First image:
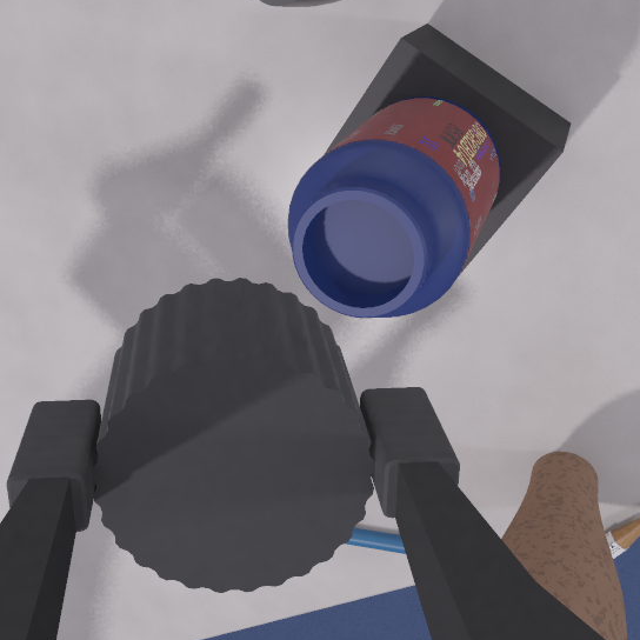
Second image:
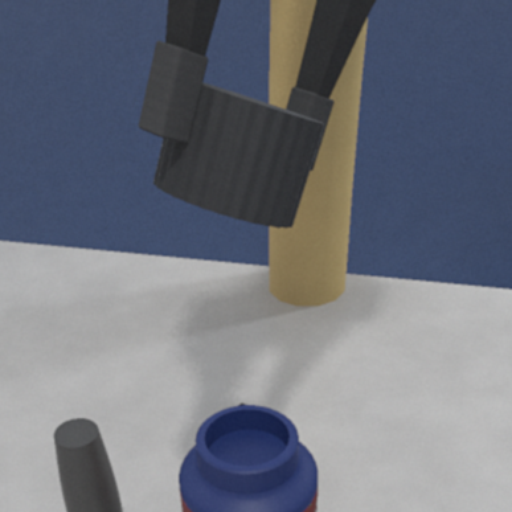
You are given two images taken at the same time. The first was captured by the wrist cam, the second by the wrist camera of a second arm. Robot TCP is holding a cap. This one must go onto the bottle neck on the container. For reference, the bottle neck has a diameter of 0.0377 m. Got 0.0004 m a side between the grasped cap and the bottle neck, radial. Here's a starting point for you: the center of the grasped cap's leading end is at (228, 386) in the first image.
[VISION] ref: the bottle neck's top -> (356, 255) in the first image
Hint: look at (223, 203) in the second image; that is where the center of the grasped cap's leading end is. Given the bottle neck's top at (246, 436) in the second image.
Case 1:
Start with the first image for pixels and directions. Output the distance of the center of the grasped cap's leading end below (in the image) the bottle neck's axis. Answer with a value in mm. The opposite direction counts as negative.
-6.3
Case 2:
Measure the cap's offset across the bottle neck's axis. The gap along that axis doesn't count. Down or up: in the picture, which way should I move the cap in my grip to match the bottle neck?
down
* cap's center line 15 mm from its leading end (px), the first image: (231, 431)
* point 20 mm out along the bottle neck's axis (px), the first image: (335, 282)
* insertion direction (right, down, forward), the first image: [0.38, -0.36, 0.85]
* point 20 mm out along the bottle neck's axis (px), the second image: (245, 393)
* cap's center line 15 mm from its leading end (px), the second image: (238, 150)
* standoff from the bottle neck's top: 86.3 mm
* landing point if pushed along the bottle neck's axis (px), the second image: (235, 428)
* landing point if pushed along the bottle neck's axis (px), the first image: (358, 233)
